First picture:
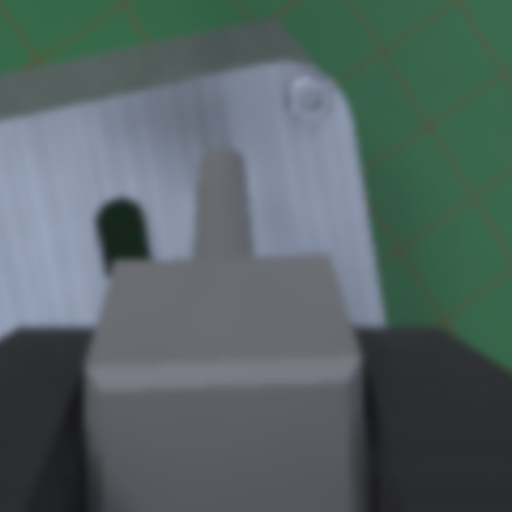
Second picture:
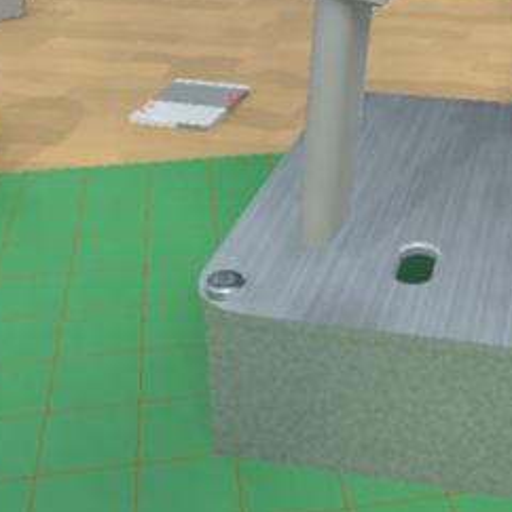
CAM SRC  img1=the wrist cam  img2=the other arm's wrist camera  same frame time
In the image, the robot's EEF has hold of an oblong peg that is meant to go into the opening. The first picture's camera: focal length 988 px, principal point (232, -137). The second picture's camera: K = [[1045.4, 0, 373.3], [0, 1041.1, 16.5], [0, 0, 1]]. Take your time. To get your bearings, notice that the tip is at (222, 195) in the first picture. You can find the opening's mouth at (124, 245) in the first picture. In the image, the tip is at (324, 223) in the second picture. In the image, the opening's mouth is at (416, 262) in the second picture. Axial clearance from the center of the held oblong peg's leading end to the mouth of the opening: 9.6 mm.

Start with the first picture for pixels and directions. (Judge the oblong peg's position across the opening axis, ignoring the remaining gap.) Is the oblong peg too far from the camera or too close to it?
Too close to the camera, by 7.6 mm.
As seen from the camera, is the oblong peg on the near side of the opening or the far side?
near
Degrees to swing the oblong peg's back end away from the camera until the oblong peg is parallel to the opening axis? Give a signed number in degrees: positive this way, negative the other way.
8
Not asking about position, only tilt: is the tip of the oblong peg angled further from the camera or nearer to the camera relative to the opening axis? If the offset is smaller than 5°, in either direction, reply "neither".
further
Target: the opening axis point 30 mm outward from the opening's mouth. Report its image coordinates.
(140, 387)
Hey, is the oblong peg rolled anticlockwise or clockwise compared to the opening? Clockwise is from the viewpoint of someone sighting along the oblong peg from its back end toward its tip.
clockwise
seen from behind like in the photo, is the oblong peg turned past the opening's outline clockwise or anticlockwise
clockwise
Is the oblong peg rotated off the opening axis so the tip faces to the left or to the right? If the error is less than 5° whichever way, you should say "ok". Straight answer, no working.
right
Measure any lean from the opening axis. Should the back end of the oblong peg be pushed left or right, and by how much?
Right, 7°
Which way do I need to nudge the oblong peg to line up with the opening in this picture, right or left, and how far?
Left, 13.3 mm
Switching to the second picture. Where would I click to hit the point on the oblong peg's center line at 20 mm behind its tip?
(334, 112)
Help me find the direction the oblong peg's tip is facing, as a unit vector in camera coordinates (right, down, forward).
[-0.09, 0.89, 0.44]
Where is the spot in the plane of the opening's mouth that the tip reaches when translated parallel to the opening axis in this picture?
(324, 279)
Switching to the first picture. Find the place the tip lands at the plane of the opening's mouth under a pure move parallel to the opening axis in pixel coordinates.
(211, 164)
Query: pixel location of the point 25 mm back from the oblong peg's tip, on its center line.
(224, 276)
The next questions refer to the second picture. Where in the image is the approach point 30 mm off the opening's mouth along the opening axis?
(419, 87)
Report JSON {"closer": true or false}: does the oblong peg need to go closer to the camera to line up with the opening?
{"closer": false}
